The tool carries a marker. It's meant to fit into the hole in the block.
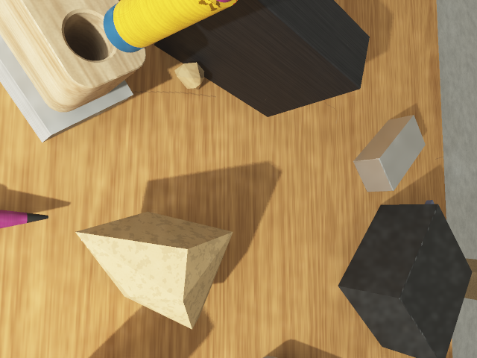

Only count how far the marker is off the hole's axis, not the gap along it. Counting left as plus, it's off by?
-8.7 mm
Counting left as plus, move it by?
8.7 mm
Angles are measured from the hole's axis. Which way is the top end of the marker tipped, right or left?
It's tipped right.
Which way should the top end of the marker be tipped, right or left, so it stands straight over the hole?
It should be tipped left.
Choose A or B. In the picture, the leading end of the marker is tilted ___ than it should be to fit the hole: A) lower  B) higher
B
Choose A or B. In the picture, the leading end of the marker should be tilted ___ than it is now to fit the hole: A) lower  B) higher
A
